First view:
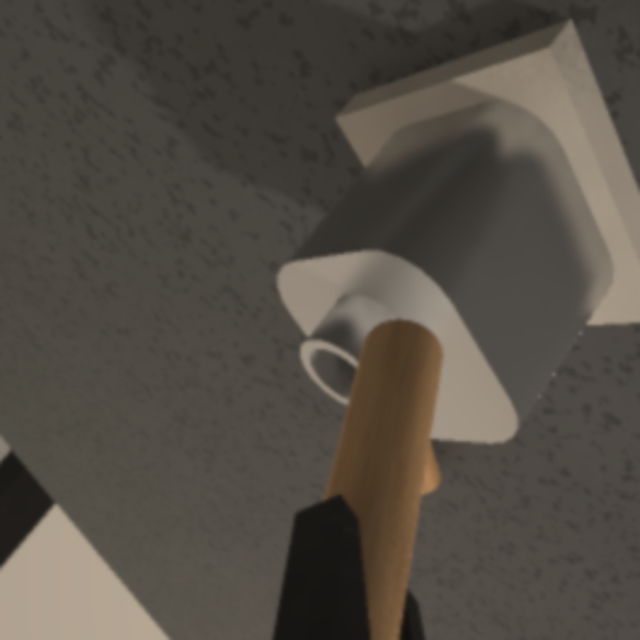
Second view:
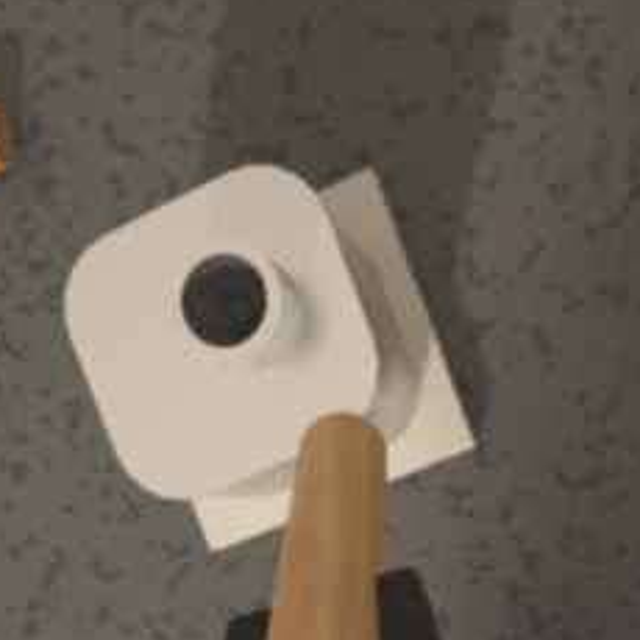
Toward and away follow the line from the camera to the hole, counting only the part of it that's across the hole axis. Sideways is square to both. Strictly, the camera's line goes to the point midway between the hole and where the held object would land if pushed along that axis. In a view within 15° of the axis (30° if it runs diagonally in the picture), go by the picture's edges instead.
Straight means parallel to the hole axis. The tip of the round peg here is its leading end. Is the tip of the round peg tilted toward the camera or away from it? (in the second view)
away

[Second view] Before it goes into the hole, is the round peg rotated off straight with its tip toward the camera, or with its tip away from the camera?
It's rotated with its tip away from the camera.

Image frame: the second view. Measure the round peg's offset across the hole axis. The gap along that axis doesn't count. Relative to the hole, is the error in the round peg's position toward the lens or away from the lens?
Toward the lens

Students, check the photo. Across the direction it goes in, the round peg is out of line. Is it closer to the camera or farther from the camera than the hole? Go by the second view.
Closer

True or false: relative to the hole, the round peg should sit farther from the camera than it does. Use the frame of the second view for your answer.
True

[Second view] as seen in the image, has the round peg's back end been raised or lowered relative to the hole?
it's been lowered.

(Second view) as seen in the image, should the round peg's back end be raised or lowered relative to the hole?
it should be raised.

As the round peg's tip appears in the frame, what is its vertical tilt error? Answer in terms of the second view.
Tip tilted up

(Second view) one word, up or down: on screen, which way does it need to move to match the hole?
up

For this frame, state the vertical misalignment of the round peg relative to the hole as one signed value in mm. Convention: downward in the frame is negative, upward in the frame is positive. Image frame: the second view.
-13 mm
